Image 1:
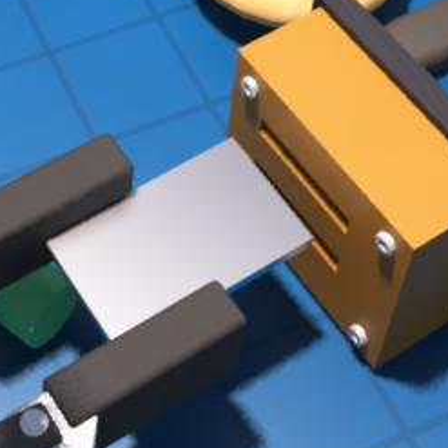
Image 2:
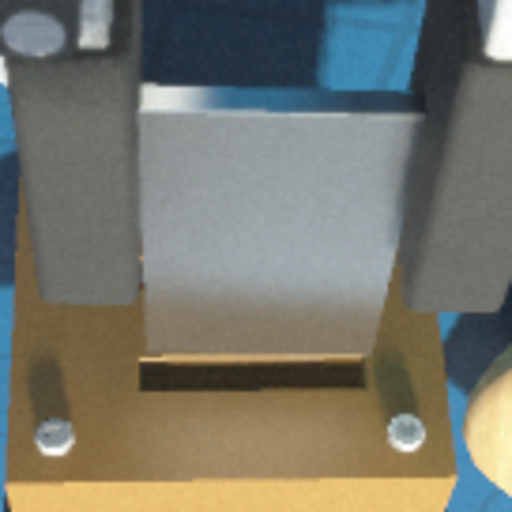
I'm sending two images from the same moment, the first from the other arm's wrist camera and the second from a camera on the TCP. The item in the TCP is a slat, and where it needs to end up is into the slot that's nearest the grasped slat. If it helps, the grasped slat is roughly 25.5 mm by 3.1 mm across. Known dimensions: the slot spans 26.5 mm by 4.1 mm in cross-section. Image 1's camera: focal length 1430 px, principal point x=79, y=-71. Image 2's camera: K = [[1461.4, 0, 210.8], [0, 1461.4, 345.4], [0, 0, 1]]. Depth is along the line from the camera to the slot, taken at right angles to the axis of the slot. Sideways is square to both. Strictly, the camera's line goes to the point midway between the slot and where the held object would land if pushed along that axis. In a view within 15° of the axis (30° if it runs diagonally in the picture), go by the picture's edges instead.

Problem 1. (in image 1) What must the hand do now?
Turn the slat 2 degrees counterclockwise, as seen from its tail end. Then push it straight in.
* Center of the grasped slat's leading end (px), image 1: x=271, y=189
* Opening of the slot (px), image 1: x=302, y=174
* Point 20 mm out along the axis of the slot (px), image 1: x=217, y=222
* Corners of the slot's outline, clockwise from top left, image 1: x=262, y=120, x=348, y=220, x=345, y=231, x=260, y=132
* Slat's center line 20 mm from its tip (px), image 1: x=184, y=238
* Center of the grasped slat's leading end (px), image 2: x=258, y=343
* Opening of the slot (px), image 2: x=252, y=373
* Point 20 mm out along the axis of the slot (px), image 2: x=260, y=282
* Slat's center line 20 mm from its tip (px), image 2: x=268, y=245
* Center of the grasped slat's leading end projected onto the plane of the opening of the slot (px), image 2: x=255, y=373
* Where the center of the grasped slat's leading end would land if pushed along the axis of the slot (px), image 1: x=301, y=172
